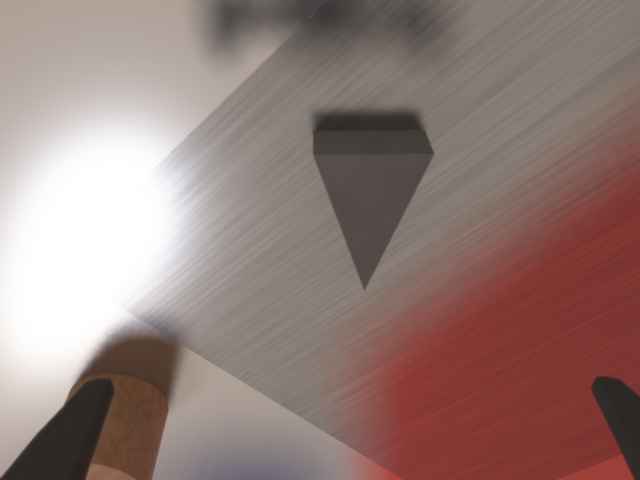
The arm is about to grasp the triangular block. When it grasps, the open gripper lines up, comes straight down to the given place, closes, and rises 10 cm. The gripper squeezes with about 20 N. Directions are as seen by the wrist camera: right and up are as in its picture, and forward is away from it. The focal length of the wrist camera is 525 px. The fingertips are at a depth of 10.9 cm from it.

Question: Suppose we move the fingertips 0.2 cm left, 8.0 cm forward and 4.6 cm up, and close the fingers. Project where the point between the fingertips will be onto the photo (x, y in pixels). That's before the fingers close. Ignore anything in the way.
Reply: (335, 194)

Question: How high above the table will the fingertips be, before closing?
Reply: 0.7 cm

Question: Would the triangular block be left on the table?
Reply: No.

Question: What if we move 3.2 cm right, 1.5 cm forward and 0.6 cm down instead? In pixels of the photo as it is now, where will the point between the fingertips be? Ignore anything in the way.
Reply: (486, 392)

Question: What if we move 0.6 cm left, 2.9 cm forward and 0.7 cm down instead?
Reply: (326, 378)

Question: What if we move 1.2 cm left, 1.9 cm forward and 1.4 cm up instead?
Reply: (301, 303)

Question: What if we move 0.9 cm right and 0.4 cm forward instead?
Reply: (396, 378)
